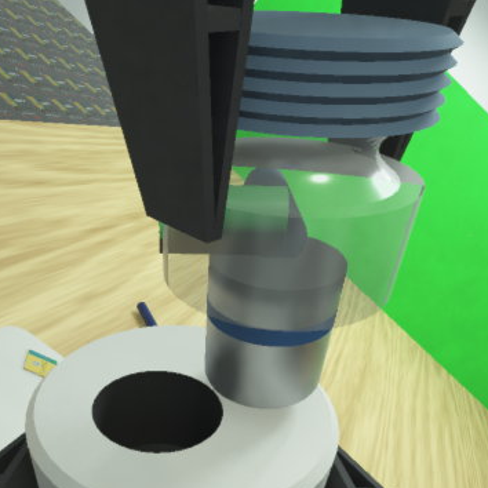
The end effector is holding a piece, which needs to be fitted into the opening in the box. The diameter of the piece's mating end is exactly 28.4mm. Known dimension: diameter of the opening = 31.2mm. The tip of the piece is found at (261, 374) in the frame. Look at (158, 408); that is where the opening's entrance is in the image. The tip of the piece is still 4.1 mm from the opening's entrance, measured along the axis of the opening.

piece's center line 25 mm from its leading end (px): (275, 275)
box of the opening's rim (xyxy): [91, 370, 223, 453]
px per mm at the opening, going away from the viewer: 2.7
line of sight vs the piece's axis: 55.3 deg
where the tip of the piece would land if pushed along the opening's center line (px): (259, 387)
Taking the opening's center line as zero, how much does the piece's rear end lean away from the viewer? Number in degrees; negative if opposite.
-0.8
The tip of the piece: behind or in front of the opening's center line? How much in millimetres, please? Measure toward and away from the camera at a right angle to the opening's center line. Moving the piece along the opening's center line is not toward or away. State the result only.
11.7 mm behind
